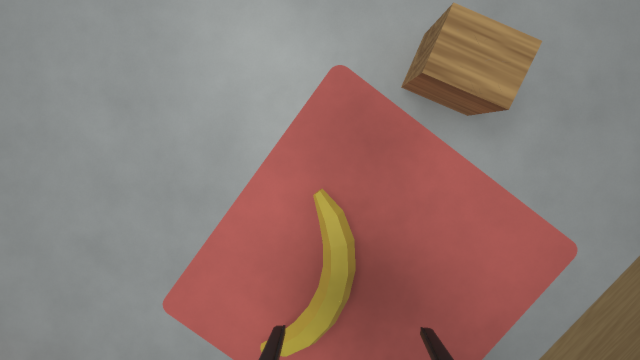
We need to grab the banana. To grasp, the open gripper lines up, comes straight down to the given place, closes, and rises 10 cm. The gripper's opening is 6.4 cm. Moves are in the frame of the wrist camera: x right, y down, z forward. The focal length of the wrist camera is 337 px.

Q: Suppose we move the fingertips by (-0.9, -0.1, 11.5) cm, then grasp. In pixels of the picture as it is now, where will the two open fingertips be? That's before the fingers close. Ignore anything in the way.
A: (288, 265) and (366, 266)

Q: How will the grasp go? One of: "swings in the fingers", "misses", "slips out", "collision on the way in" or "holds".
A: holds

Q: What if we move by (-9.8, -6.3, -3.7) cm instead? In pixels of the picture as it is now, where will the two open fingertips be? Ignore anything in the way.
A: (10, 202) and (181, 202)
